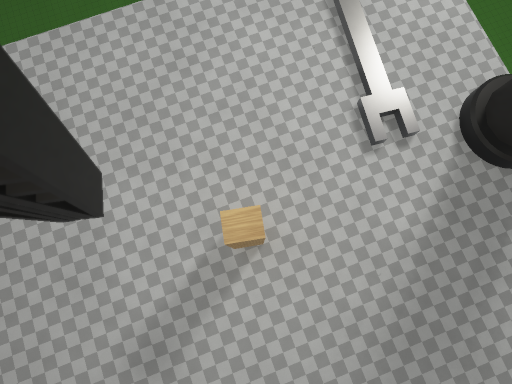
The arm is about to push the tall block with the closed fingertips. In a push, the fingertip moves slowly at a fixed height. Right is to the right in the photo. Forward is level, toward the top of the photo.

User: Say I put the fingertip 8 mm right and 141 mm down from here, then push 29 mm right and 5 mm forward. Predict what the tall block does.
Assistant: It starts to tip over.

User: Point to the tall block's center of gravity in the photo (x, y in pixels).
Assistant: (245, 230)
